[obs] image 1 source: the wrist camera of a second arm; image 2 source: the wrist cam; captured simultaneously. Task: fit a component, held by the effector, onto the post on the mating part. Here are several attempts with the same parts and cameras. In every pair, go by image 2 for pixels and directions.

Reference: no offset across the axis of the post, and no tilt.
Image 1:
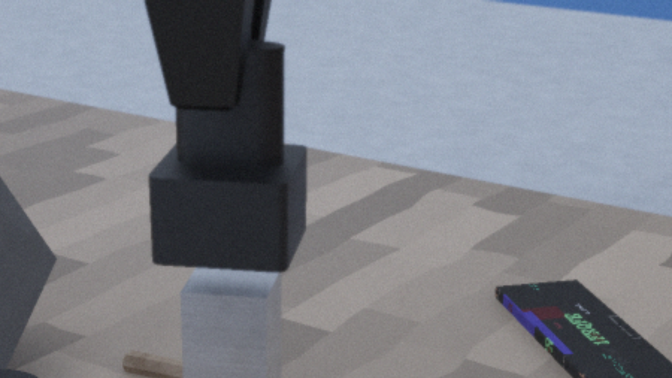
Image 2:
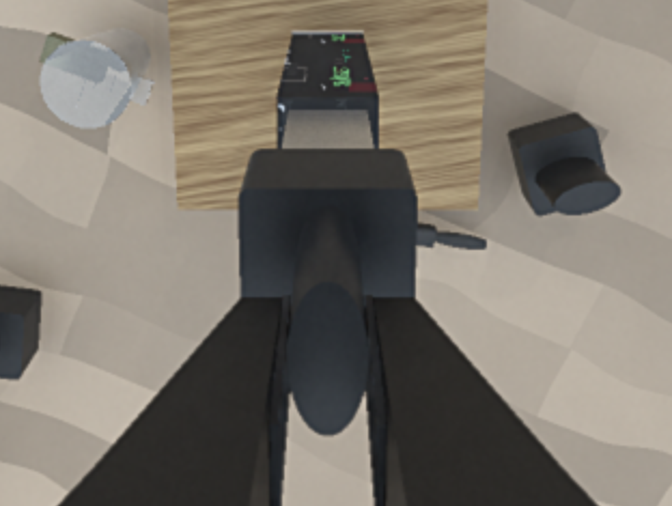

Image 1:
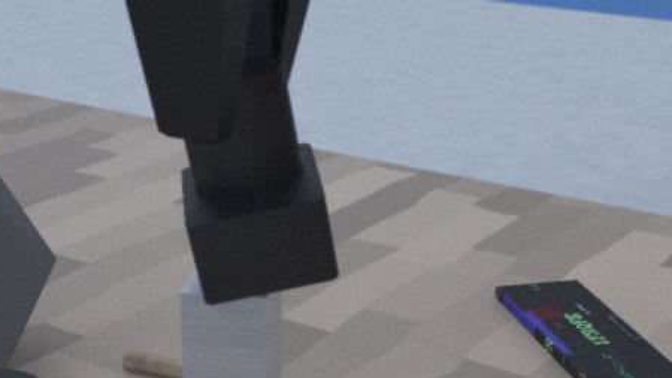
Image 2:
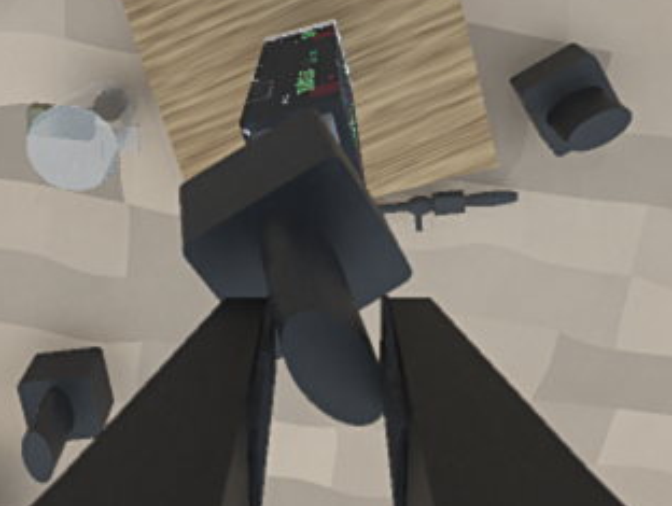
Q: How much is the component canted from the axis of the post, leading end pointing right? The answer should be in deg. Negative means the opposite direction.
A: -12.3
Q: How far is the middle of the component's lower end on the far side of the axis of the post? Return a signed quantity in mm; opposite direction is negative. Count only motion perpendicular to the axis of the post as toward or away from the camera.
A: -7
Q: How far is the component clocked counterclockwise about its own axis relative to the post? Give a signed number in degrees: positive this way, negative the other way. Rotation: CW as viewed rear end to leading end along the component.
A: 14.5
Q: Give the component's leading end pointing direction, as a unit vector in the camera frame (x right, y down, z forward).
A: [-0.21, -0.35, 0.91]
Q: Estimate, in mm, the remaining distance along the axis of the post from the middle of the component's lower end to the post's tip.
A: 4 mm

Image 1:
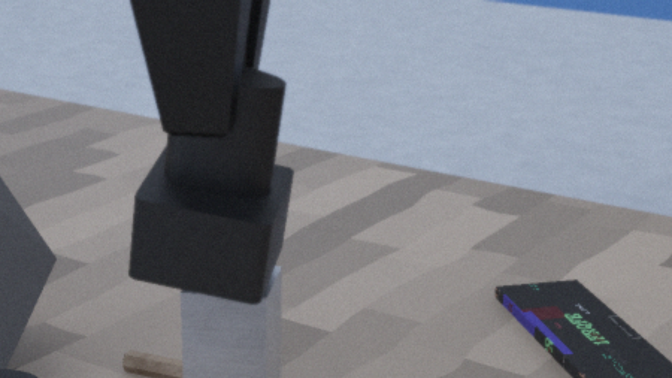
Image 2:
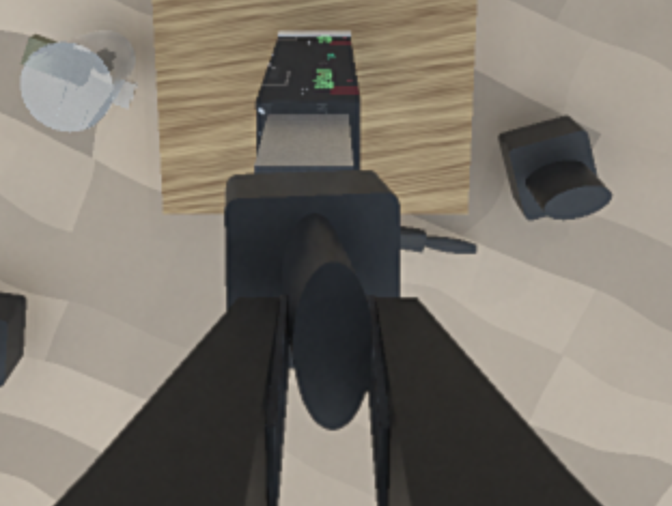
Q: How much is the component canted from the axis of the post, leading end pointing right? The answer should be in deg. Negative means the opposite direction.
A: -6.3
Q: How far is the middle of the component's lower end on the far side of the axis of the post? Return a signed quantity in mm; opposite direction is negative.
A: 5
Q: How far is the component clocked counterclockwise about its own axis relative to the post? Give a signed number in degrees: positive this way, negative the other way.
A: 0.0
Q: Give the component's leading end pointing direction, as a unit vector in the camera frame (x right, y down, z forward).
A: [-0.12, -0.06, 0.99]
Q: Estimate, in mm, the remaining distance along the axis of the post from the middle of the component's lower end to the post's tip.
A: 4 mm

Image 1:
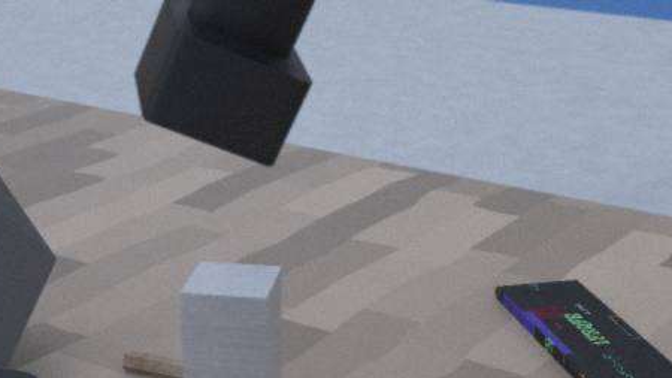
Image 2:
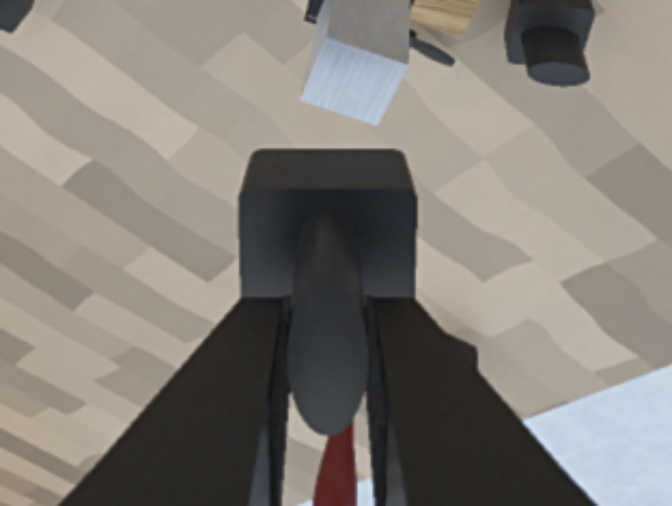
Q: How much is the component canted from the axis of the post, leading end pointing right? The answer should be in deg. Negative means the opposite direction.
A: -3.5
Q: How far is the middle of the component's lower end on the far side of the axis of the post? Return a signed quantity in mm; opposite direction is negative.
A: 6
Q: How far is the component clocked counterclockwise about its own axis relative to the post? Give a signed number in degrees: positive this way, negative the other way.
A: 20.1
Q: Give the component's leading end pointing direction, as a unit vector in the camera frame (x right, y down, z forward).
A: [0.00, -0.22, 0.98]
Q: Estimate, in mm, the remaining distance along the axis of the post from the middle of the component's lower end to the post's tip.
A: 34 mm
